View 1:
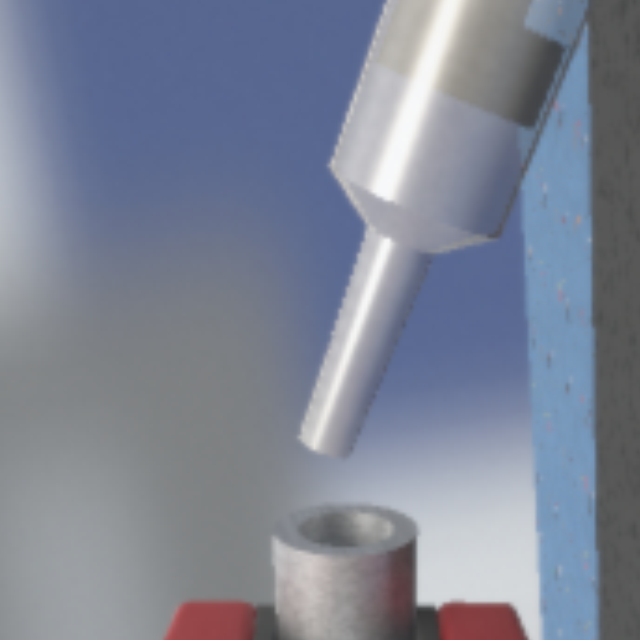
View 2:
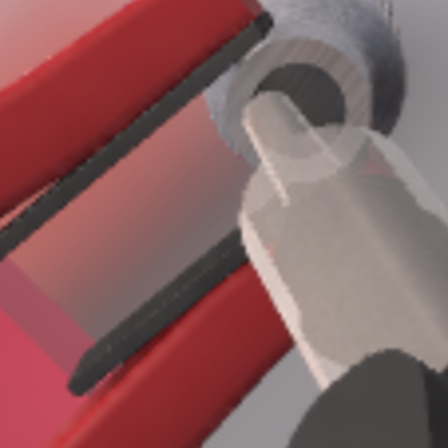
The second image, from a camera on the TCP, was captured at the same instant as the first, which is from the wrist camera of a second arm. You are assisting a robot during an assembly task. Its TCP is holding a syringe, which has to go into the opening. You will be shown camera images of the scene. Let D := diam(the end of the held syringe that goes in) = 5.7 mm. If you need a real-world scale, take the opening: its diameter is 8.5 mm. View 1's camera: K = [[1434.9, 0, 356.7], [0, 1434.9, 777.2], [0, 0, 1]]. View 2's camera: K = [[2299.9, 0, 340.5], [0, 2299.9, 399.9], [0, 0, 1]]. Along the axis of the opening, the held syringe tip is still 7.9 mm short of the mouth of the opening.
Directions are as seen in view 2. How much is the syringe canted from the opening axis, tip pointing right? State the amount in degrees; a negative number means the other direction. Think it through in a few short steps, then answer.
Tip at (269, 116)
30 mm back along its center line: (362, 261)
If it were straight, that would be at (254, 164)
The difference has a component of 107.6 px right
At about 13.72 px/mm, that's 107.6 / 13.72 = 7.8 mm
Its back end leans asin(7.8 / 30) = 15° that way, so its tip points left
Final answer: -15
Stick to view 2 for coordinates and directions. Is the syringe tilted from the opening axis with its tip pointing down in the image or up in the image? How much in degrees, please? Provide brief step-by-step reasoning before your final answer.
Tip at (269, 116)
30 mm back along its center line: (362, 261)
If it were straight, that would be at (254, 164)
The difference has a component of 101.1 px down in the image
At about 13.6 px/mm, that's 101.1 / 13.6 = 7.4 mm
Its back end leans asin(7.4 / 30) = 14° that way, so its tip points up in the image
Final answer: 14° up
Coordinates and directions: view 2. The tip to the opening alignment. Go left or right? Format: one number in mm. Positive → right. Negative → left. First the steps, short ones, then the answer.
Tip at (269, 116), opening at (298, 110)
Gap along the axis ≈ 7.9 mm
Pushed straight in, it lands at (272, 106)
Its miss has a component of 25.6 px left
Scale that way ≈ 11.35 px/mm
Offset = 25.6 / 11.35 = 2.3 mm
Final answer: 2.3
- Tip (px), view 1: (324, 447)
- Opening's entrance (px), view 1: (345, 528)
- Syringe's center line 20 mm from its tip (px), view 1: (411, 212)
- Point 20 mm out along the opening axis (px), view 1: (344, 297)
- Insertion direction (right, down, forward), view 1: [0.00, 0.86, 0.52]
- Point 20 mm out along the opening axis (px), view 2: (292, 138)
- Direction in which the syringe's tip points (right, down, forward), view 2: [-0.26, -0.46, 0.85]
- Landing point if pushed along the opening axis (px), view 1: (325, 535)
